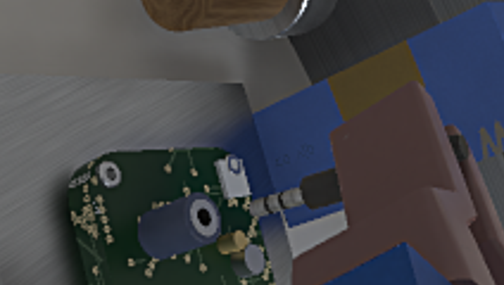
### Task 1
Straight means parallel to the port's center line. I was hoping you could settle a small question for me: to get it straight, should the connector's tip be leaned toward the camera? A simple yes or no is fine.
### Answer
No
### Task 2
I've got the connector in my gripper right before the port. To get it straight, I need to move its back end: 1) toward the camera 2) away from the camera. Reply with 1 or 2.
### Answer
1
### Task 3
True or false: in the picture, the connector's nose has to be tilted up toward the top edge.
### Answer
False
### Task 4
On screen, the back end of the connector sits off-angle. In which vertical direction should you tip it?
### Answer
Up
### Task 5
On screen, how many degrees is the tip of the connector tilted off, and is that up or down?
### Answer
3°, up
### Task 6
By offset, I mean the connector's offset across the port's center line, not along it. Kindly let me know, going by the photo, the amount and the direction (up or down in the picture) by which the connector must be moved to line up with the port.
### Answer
Up, 2.0 mm
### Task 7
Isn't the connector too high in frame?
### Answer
No
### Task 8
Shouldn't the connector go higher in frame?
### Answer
Yes
